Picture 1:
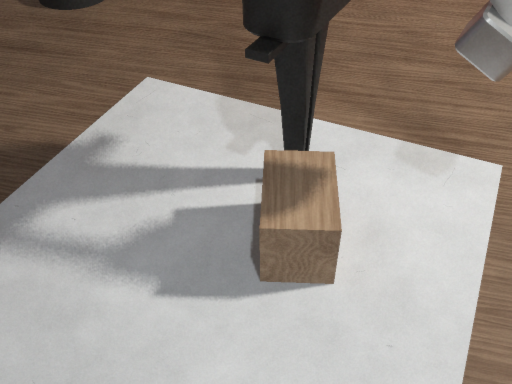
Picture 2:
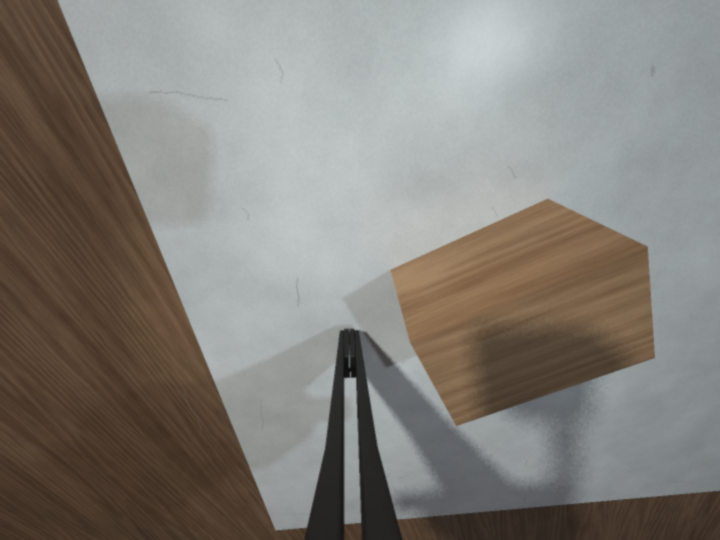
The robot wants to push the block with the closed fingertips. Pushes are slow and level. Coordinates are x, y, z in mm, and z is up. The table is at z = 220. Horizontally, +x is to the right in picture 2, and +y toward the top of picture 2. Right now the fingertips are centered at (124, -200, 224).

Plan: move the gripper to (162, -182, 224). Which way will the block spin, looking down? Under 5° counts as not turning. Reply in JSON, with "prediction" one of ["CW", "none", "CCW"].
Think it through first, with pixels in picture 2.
The push goes from (349, 338) to (428, 306).
In picture 2, it goes mostly right.
The center of mass is at (503, 307). Projected to the push's height, it's at (484, 281).
The push's line passes through the center of mass.
Pushing right, through the center of mass, slides it with almost no turn.
Answer: {"prediction": "none"}
